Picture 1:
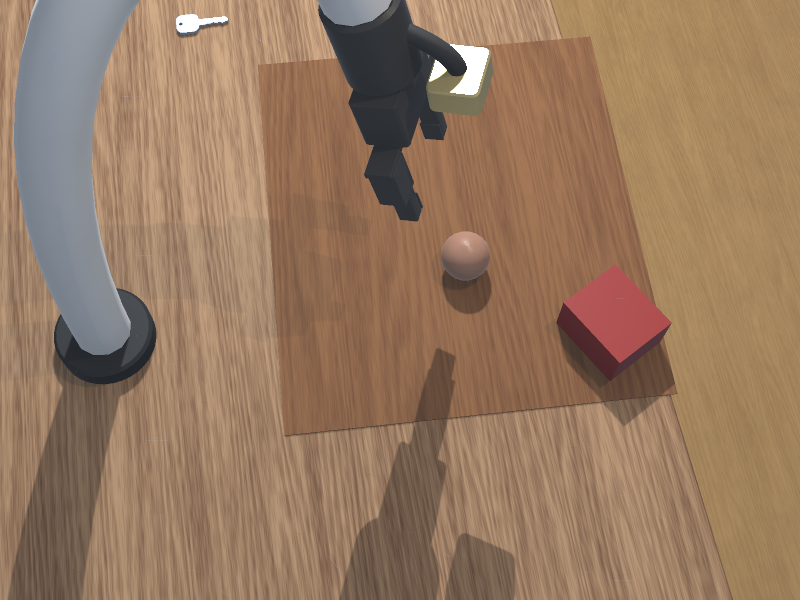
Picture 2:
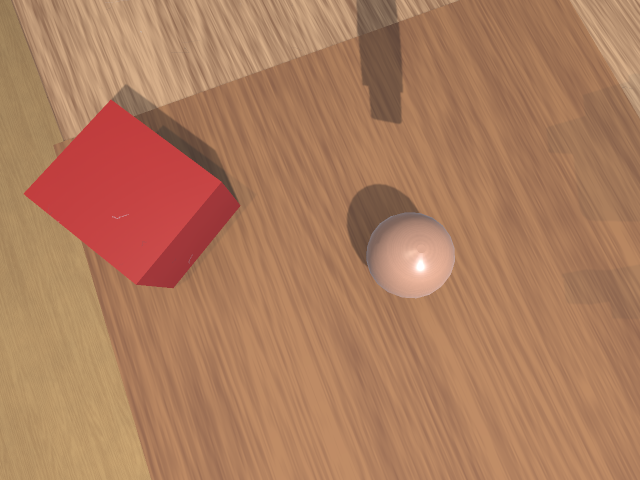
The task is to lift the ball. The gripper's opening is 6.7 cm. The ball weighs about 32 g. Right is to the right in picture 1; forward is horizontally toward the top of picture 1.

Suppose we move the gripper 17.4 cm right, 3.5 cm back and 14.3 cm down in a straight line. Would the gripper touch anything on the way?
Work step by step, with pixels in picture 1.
Path of the gripper's tip: (424, 172) to (603, 286)
Height above the table: 16.0 cm to 1.7 cm
After 18.4 cm, a finger hits the block at (563, 302).
Answer: Yes
